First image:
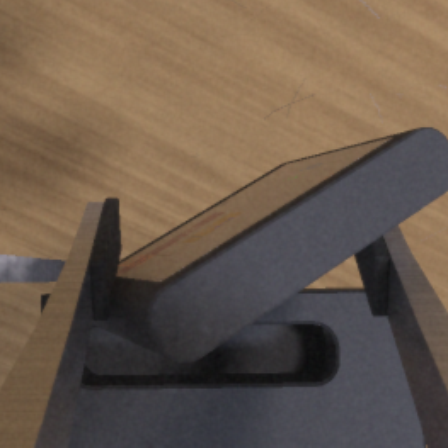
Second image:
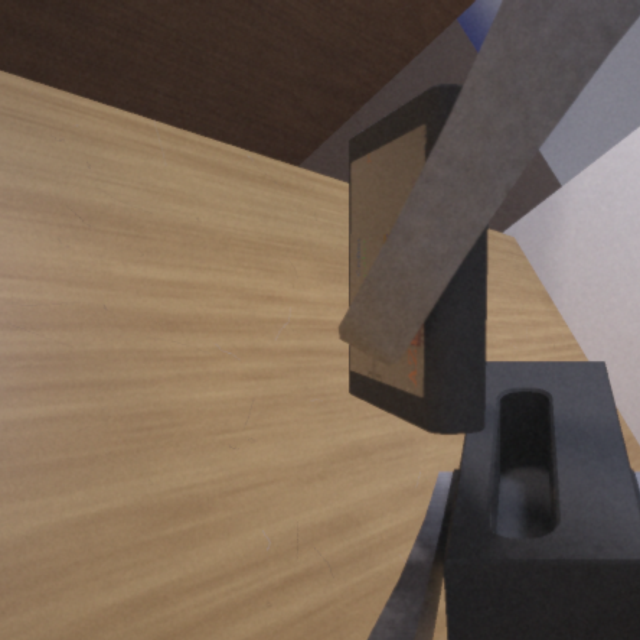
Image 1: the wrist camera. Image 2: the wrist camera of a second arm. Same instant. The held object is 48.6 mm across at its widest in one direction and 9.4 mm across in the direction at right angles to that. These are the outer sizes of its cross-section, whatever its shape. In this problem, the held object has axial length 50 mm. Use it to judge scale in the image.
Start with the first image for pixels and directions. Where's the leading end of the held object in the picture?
(203, 240)
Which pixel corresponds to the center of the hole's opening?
(202, 355)
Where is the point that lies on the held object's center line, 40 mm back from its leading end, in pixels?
(287, 236)
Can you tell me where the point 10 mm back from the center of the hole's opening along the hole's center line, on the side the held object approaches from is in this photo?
(201, 360)
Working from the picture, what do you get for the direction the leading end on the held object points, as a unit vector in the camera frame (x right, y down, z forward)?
[-0.30, 0.23, 0.93]
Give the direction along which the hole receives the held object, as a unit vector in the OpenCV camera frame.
[0.01, 0.26, 0.97]
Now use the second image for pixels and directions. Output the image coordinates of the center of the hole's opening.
(524, 449)
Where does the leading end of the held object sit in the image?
(407, 409)
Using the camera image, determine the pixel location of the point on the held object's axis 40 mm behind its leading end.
(409, 177)
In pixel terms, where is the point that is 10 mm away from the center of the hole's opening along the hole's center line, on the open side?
(523, 399)
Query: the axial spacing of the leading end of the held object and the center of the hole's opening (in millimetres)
7.8 mm
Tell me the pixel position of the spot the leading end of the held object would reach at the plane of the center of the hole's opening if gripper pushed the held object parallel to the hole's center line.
(410, 447)
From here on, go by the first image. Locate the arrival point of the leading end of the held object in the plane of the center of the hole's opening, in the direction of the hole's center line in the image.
(203, 242)
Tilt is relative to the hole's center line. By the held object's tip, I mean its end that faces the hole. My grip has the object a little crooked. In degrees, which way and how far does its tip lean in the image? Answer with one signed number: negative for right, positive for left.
18°
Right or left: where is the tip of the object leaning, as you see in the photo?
left
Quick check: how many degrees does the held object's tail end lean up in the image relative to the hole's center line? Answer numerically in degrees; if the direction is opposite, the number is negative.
-1
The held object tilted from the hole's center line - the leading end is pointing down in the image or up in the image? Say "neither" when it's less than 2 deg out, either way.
neither
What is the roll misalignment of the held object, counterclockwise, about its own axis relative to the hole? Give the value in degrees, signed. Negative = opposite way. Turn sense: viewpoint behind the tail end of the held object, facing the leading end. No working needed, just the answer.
29
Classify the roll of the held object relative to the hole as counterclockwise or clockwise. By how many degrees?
counterclockwise, 29 deg
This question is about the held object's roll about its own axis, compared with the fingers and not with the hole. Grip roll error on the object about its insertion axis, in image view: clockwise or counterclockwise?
counterclockwise
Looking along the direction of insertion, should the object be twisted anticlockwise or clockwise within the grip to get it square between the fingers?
clockwise
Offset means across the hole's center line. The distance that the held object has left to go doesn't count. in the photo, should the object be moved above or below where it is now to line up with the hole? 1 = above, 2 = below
2
